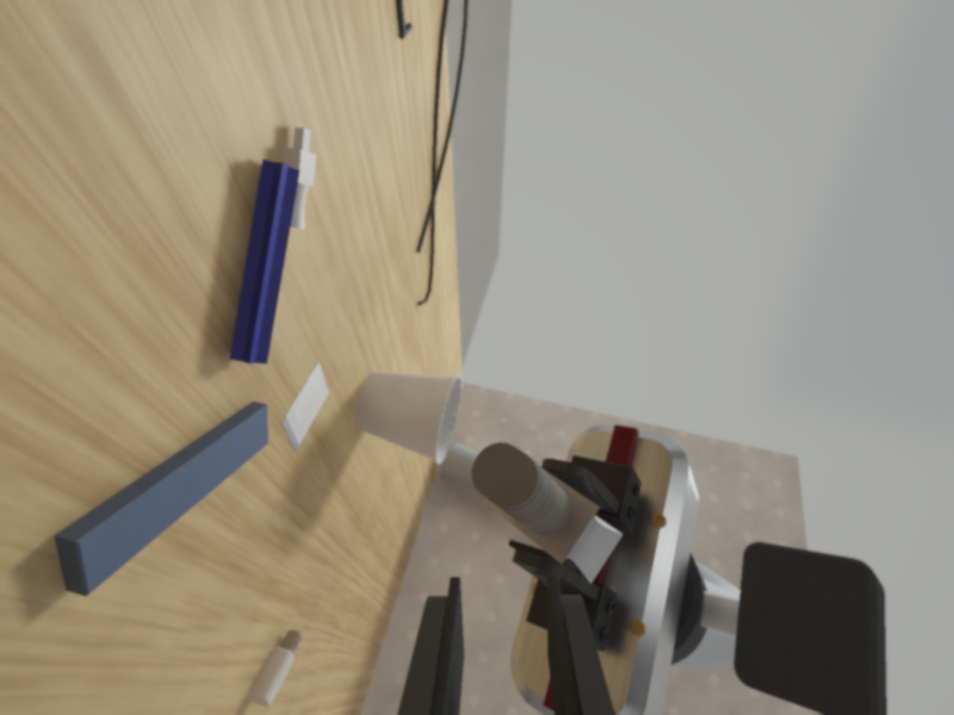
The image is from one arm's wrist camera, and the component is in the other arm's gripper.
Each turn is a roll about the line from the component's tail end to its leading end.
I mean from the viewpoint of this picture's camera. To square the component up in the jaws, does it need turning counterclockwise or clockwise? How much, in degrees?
20° counterclockwise
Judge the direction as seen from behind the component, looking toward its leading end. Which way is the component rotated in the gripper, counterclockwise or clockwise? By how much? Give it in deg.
20° counterclockwise
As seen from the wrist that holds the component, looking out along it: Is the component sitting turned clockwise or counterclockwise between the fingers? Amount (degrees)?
20° counterclockwise
